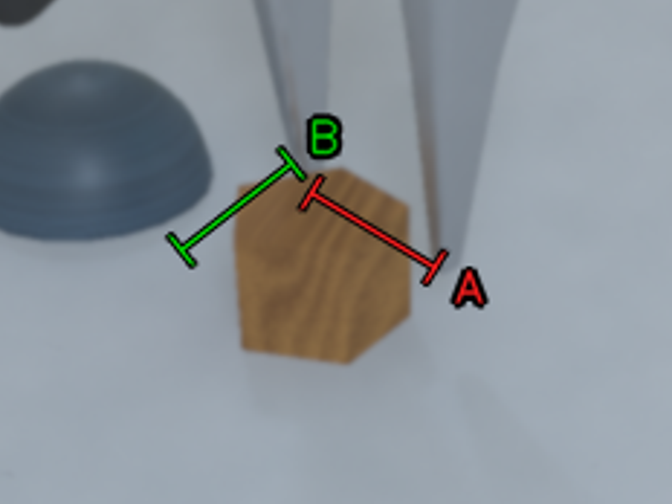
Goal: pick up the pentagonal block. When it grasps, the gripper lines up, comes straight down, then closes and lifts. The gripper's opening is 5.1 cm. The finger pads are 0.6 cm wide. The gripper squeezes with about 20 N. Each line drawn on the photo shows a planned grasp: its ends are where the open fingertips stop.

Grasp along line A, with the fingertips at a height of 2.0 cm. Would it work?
Yes
